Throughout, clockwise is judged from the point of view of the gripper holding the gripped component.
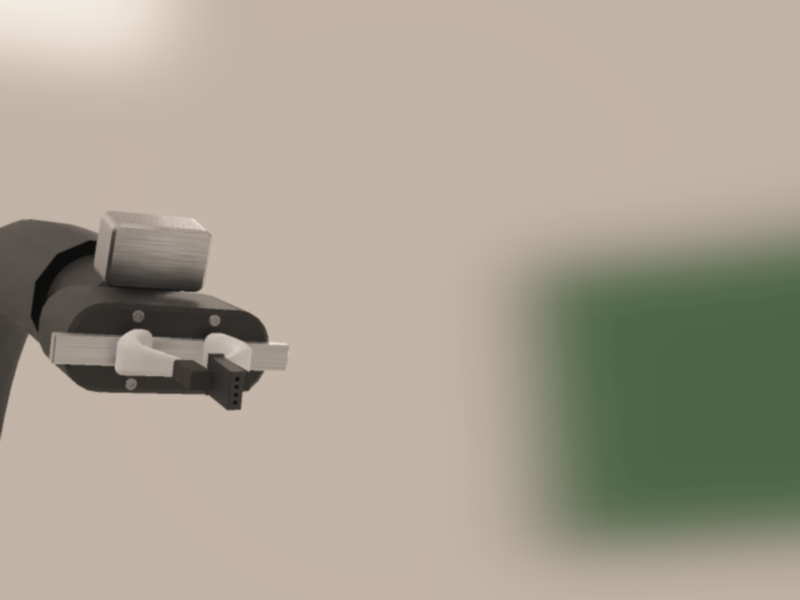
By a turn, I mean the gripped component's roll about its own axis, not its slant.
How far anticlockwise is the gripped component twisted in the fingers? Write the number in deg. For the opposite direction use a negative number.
-3
